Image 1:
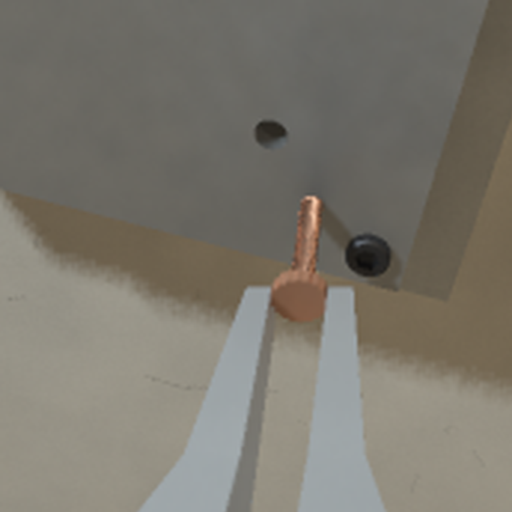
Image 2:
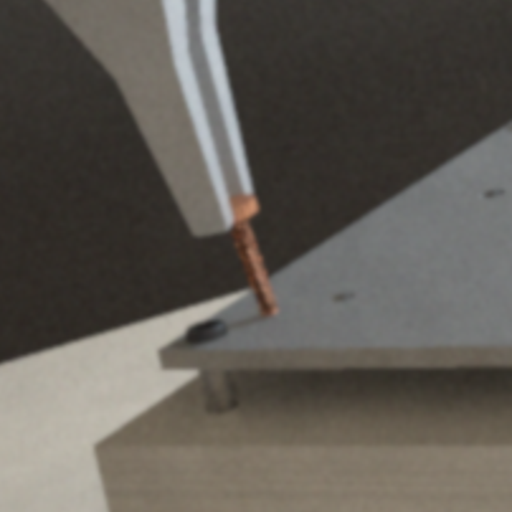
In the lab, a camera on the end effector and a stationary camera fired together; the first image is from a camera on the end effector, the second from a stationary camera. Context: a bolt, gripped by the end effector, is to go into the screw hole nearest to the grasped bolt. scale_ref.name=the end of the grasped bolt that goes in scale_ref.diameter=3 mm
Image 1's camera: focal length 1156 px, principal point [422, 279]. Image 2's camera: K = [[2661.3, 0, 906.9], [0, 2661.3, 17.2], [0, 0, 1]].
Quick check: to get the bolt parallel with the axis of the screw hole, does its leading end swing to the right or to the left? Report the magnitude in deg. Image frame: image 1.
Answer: right, 6 degrees
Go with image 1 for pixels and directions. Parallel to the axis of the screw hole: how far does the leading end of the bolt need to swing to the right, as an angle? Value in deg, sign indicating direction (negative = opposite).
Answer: 6
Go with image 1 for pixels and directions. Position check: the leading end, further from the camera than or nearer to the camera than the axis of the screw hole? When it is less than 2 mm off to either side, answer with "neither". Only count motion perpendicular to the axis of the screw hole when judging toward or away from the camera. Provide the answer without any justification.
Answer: further
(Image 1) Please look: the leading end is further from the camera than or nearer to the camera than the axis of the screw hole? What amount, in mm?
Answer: further, 8.0 mm
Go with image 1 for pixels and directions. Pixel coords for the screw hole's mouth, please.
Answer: [270, 135]
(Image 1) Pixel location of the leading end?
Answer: [312, 204]
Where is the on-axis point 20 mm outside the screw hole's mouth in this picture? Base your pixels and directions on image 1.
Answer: [237, 220]
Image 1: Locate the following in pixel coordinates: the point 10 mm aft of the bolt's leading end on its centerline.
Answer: [305, 252]
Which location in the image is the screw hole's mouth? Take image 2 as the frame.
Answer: [341, 297]
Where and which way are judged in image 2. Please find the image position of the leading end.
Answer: [270, 312]
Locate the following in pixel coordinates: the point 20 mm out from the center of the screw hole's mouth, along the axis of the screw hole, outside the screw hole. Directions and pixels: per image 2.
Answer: [316, 178]
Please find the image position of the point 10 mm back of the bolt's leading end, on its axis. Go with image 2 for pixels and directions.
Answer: [250, 256]
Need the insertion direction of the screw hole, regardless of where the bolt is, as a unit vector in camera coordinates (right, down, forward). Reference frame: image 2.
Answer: [0.14, 0.96, 0.23]
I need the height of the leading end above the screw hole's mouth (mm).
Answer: 0.3 mm
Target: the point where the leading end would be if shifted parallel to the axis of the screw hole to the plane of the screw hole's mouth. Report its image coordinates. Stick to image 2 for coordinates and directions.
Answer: [270, 314]
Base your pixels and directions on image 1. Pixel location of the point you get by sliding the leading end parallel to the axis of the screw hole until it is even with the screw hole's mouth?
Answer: [312, 202]
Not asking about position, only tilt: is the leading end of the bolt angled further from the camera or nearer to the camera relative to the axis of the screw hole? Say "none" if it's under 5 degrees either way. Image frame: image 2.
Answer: none
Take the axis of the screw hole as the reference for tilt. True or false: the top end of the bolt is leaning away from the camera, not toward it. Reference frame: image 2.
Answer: False
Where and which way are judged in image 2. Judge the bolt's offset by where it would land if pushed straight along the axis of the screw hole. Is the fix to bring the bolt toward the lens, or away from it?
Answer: Away from the lens, 0.9 mm.
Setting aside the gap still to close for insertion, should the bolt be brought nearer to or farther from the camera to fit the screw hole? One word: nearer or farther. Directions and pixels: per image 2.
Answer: farther
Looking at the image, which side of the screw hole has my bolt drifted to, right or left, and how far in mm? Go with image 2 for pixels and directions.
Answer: Left, 11.3 mm
